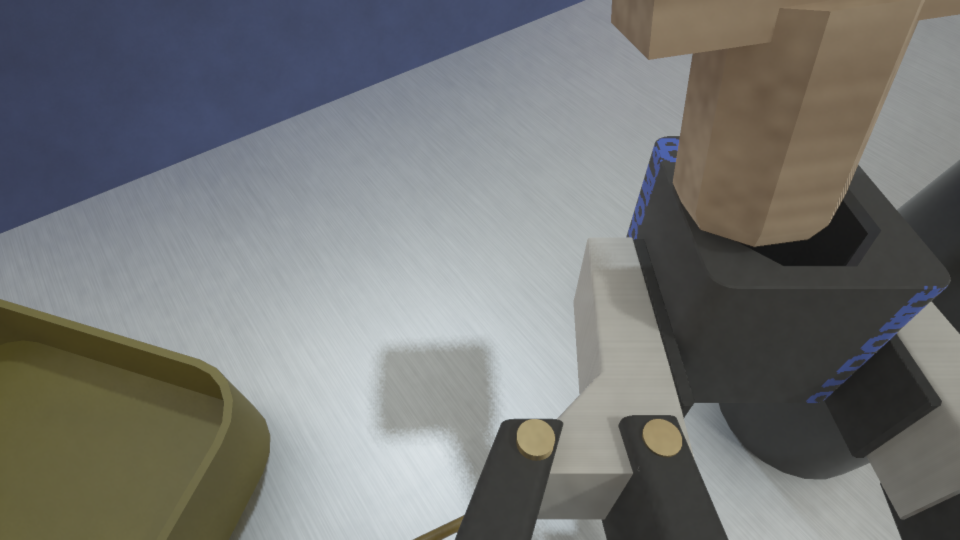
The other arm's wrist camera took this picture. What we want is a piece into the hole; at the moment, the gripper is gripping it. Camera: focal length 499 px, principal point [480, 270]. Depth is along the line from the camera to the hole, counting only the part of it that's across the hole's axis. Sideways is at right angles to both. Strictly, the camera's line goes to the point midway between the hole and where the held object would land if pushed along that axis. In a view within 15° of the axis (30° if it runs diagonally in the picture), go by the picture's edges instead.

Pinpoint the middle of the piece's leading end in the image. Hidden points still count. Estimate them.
[749, 207]
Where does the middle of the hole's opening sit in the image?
[784, 207]
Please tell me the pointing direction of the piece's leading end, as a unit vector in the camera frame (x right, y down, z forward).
[0.12, 0.75, 0.65]
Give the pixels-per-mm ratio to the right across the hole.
7.8
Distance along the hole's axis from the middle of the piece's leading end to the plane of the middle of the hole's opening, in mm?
2 mm
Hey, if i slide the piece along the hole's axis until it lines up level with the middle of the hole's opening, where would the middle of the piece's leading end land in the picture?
[745, 215]
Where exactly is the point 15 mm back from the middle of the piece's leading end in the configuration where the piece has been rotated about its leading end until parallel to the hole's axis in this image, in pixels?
[801, 108]
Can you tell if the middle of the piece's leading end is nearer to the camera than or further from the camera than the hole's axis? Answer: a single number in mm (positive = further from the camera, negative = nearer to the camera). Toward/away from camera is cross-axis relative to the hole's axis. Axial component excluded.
-5
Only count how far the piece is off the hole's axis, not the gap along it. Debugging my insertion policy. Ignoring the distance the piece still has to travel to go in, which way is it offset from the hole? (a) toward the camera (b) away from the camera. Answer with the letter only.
a
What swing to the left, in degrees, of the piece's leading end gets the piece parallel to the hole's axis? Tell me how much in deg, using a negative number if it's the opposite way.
9.7
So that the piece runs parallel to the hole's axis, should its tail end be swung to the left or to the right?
Right
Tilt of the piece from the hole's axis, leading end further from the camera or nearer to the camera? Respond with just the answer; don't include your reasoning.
Nearer
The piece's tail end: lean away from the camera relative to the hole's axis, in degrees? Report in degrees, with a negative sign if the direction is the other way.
1.6
